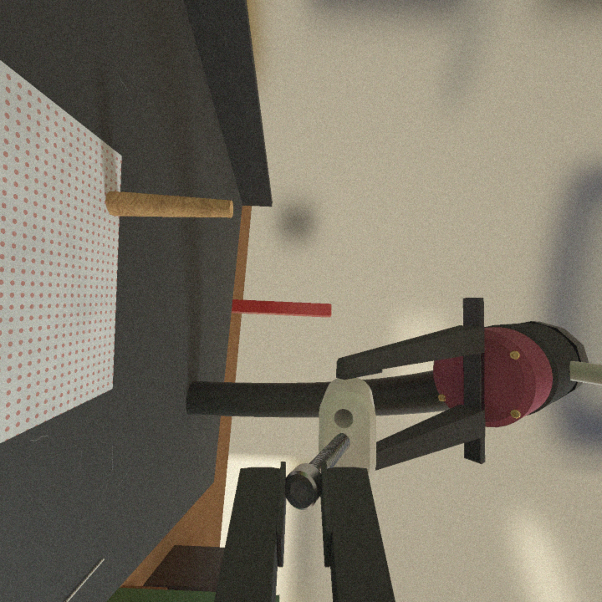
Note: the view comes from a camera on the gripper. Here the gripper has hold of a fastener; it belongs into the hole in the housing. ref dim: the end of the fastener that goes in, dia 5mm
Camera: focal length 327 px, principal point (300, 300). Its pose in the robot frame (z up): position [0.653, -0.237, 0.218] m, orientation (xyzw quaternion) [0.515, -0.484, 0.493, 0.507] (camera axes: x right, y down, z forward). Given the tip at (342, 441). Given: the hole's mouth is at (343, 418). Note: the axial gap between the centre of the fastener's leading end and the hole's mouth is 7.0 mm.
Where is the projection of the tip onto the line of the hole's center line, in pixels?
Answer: (342, 426)
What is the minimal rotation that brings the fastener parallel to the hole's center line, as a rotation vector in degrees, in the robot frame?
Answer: [12, 1, 4]
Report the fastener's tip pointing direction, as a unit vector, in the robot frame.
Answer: [-0.07, -0.92, 0.38]
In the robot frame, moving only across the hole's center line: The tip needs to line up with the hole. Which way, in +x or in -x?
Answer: +x
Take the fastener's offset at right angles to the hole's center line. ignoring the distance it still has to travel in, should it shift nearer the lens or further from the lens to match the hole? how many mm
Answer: nearer the lens, 4.5 mm
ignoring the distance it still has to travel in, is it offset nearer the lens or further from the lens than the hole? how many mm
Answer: further from the lens, 4.5 mm
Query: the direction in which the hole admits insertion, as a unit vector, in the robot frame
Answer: [0.00, -0.99, 0.17]
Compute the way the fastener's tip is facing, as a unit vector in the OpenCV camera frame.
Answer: [0.38, 0.10, 0.92]
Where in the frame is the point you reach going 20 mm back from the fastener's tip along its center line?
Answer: (322, 464)
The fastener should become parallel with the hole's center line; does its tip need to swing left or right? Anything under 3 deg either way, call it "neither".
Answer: left
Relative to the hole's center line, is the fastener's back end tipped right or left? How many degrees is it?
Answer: 13 deg left
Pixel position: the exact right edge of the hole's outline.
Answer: (353, 420)
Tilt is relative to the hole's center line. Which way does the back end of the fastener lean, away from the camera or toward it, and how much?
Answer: Toward the camera, 3 degrees.
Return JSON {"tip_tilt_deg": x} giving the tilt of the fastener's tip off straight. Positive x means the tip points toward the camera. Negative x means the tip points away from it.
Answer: {"tip_tilt_deg": -3}
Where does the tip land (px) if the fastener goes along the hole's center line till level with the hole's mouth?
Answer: (343, 432)
